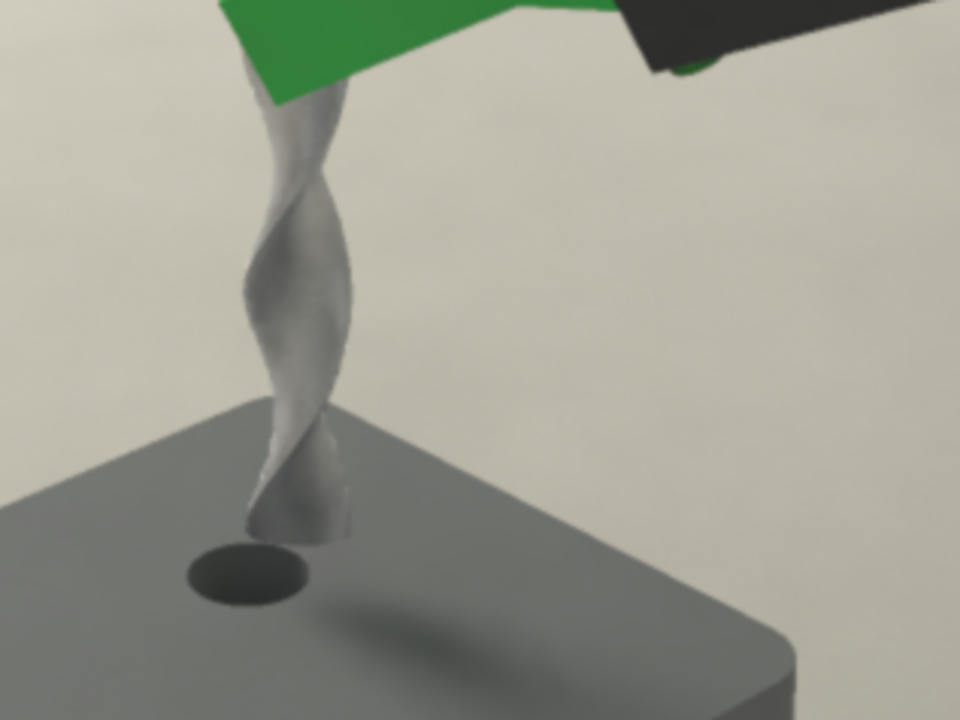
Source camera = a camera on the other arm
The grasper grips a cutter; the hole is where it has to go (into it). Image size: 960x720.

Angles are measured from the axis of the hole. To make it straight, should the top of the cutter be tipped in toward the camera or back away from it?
It should be tipped 2.6 degrees back away from the camera.

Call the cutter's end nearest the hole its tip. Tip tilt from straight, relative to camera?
2.6° away from the camera.

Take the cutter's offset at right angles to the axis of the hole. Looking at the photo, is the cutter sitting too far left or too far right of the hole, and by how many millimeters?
Too far right, 4.1 mm

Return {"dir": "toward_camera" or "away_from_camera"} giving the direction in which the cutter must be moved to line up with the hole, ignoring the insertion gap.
{"dir": "away_from_camera"}
